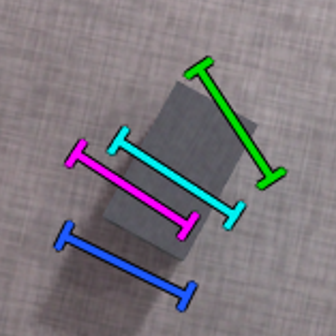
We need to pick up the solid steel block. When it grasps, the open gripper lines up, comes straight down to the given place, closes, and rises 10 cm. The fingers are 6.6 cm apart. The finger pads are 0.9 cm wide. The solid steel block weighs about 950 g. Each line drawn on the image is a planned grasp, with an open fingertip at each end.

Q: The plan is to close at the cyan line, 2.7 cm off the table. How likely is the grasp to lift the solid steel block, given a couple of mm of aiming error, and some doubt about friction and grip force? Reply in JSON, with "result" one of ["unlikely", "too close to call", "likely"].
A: {"result": "likely"}
